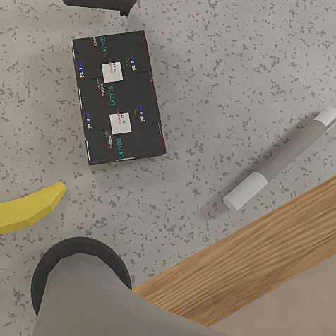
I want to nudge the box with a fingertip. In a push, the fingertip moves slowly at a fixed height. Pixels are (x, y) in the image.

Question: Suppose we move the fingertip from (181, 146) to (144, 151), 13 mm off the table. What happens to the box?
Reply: It slides, and turns clockwise by about 15° (seen from above).
